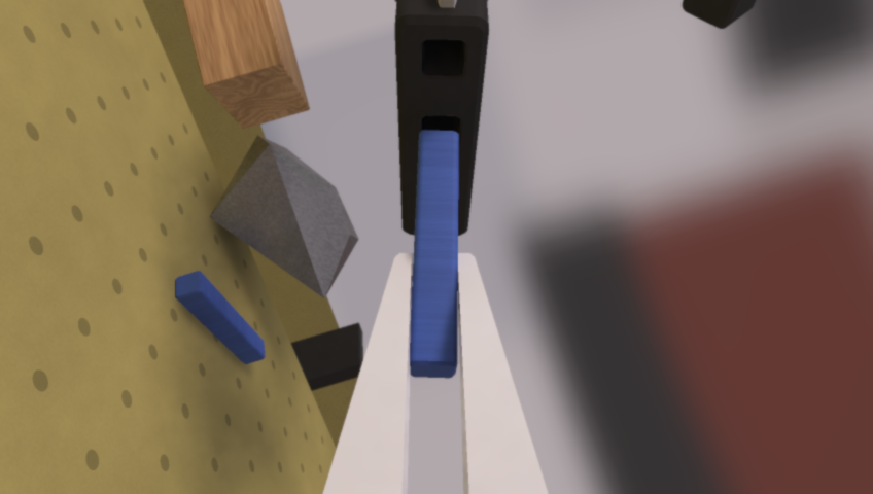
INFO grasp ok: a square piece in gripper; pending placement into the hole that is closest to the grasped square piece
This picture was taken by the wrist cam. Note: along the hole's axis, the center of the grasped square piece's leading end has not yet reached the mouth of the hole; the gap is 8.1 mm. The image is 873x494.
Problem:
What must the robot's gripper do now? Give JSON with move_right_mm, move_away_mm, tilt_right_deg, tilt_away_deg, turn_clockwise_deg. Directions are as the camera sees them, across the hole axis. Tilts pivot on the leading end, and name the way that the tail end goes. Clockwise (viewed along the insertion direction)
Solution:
{"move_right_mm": 0.6, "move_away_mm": 4.1, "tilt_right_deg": 1, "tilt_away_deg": -8, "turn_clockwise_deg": -1}
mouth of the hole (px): (440, 131)
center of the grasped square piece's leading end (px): (438, 141)
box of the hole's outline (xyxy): [421, 116, 460, 146]
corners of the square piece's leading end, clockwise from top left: (421, 129), (456, 131), (454, 152), (421, 151)
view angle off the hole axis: 43 deg
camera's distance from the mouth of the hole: 17.3 cm
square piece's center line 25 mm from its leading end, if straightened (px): (437, 213)
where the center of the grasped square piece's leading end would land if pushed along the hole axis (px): (438, 120)
